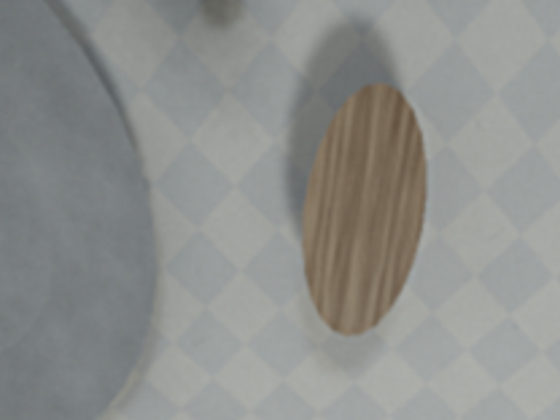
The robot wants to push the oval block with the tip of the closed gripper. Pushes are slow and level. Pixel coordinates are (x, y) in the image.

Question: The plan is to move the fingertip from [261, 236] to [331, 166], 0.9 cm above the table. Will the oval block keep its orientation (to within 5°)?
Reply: No
